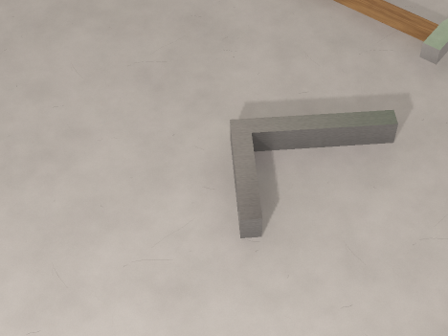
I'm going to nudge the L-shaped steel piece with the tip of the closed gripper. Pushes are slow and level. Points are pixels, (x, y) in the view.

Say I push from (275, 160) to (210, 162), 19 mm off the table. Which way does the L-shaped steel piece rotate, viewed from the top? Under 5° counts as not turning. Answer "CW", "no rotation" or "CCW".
CW
